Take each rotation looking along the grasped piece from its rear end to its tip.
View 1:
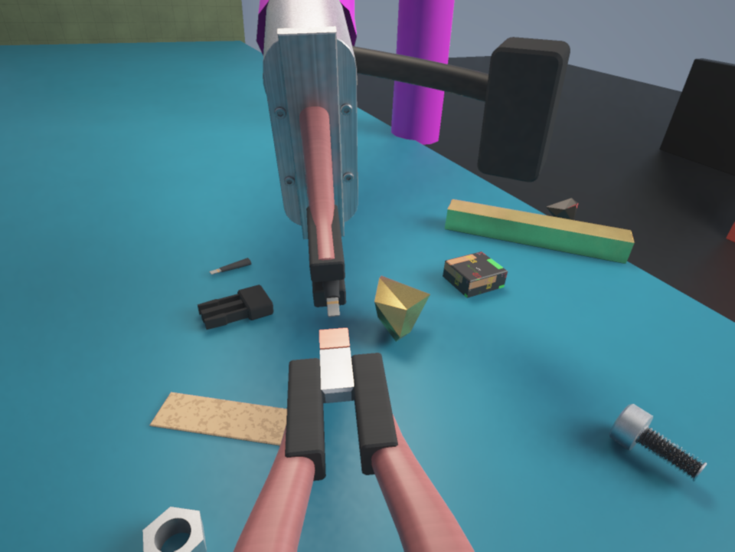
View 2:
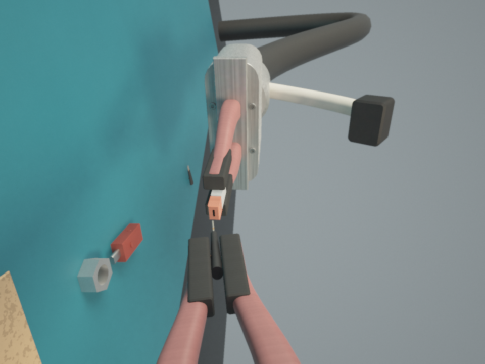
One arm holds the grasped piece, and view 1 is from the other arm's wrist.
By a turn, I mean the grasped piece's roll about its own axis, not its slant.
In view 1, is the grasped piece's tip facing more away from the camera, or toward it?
Toward
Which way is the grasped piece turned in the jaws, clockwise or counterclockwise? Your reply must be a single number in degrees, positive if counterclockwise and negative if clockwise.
0
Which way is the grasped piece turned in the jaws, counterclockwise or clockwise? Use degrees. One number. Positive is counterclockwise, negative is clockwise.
0
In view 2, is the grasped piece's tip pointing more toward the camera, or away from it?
Away
